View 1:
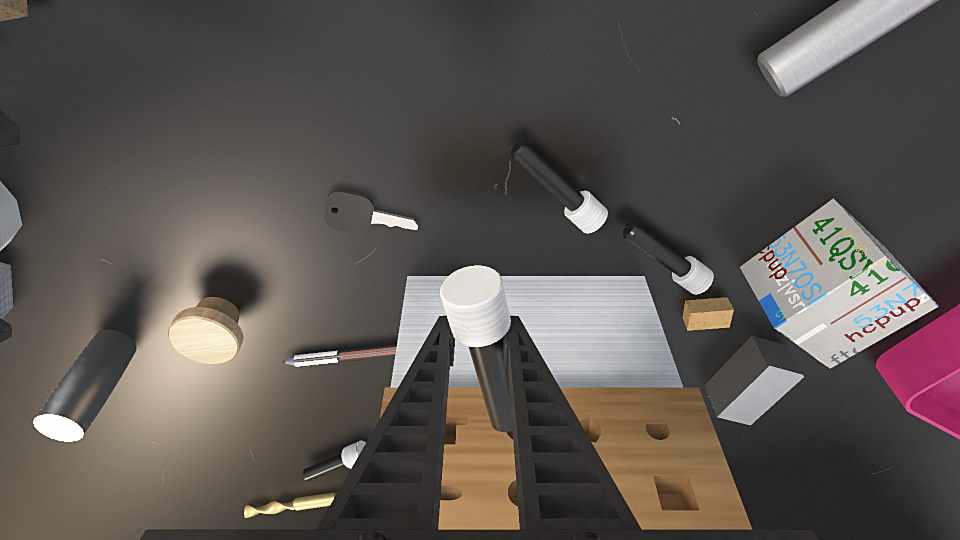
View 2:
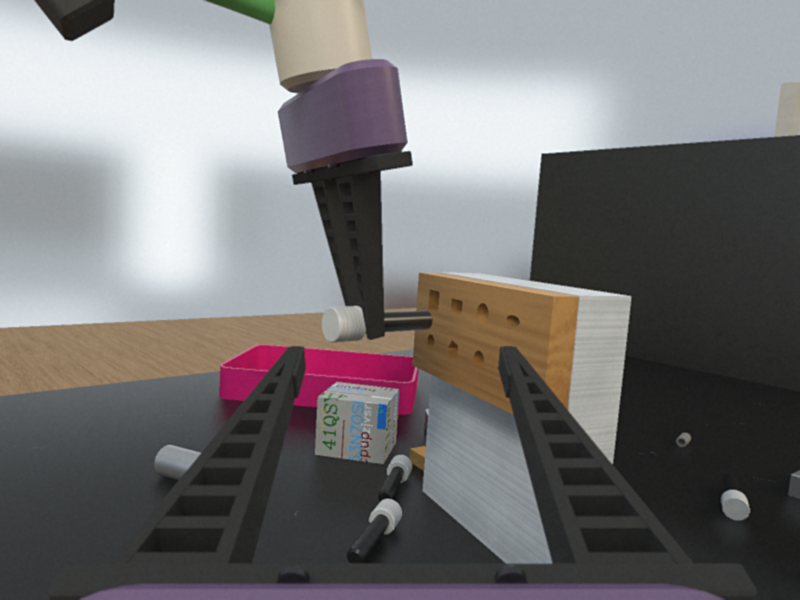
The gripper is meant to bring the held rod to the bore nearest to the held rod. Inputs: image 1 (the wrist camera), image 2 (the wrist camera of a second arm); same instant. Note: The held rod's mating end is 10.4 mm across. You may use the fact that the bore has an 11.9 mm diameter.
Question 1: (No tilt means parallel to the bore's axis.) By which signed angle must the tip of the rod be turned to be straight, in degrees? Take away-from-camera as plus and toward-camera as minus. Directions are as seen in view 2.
-11°

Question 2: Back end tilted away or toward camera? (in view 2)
toward

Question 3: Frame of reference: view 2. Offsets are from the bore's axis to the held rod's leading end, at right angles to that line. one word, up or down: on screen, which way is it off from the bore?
down

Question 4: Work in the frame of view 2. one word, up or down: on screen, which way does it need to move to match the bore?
up

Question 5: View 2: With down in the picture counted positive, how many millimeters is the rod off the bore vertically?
4 mm

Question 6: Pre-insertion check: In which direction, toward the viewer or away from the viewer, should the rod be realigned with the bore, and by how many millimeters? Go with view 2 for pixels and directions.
Away from the viewer, 7 mm

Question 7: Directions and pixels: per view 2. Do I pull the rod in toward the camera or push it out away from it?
Push it out away from the camera, 7 mm.

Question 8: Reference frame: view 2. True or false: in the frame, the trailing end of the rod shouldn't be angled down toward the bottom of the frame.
True

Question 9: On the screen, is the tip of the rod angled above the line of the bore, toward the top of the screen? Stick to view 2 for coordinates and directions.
Yes

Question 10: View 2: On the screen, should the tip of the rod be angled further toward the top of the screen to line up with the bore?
No
